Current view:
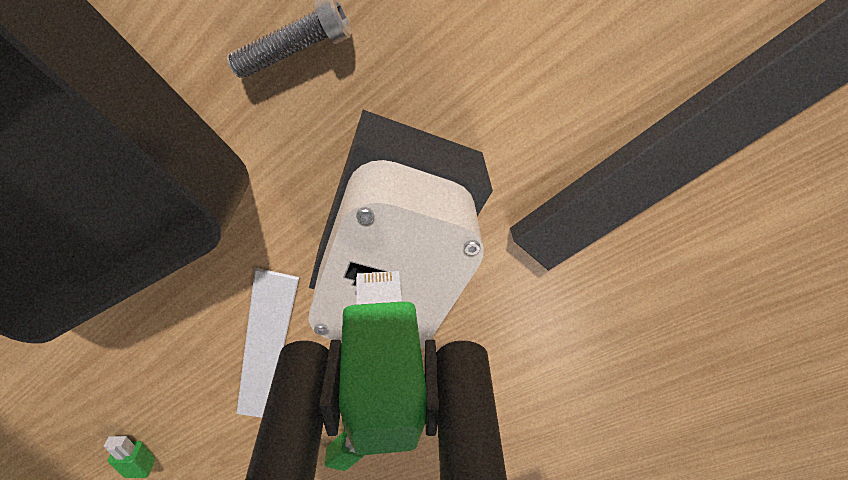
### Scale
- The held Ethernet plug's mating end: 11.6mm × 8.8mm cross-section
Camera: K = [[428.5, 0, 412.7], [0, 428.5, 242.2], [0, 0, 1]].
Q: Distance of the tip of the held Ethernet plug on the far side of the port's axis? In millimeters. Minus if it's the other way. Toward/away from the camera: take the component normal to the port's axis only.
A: -5.4
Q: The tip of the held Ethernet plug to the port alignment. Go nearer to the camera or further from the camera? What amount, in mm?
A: Further, 5.4 mm
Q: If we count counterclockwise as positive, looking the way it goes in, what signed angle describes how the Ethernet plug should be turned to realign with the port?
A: -21°
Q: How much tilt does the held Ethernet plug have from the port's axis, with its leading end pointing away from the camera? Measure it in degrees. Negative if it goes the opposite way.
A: +1
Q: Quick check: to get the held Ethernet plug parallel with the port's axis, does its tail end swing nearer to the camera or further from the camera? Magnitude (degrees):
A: Further, 1°
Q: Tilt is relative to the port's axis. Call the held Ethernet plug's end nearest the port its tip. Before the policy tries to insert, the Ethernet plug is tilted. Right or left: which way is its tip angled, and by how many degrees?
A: Left, 5 degrees
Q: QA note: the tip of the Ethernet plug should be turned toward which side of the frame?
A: Right
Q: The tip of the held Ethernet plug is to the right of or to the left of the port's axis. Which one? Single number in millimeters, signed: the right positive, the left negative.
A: +3.6
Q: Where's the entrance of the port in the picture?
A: [366, 274]
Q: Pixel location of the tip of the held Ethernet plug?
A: [378, 280]
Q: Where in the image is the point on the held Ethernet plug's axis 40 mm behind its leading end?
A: [384, 413]
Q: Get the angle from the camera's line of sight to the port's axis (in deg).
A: 45°
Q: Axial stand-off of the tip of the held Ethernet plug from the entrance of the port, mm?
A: 7.3 mm
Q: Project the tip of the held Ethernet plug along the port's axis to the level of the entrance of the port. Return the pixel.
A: [379, 262]
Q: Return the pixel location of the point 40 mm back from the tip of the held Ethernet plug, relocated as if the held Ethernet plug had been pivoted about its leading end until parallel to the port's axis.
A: [368, 415]
